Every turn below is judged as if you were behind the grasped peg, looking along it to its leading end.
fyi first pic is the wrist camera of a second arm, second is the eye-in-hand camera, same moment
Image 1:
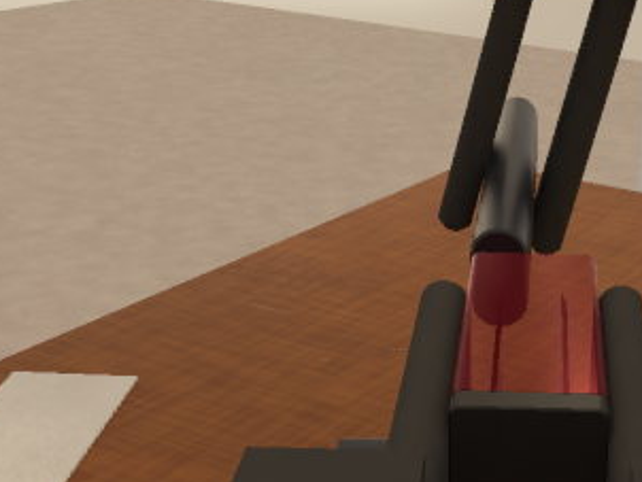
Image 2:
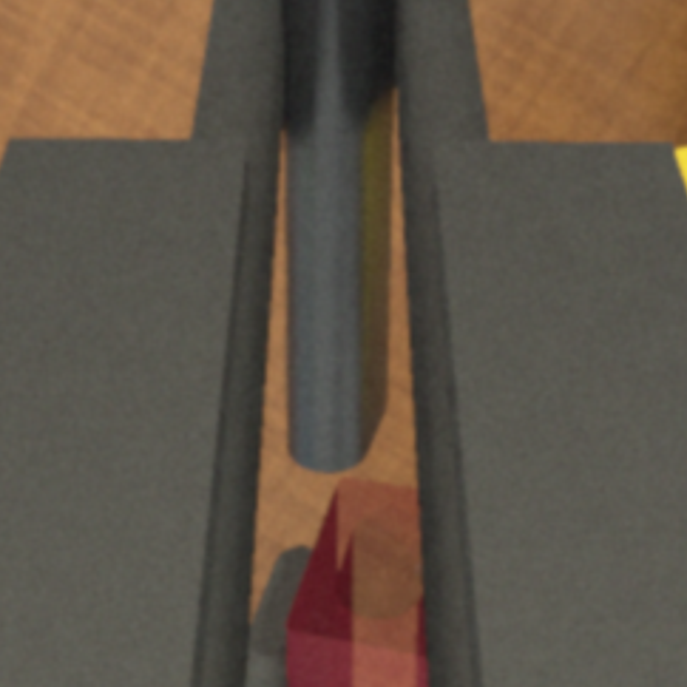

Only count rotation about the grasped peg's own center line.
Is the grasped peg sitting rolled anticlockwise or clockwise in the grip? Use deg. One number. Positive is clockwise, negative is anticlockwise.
16.2
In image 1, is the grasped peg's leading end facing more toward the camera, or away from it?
toward
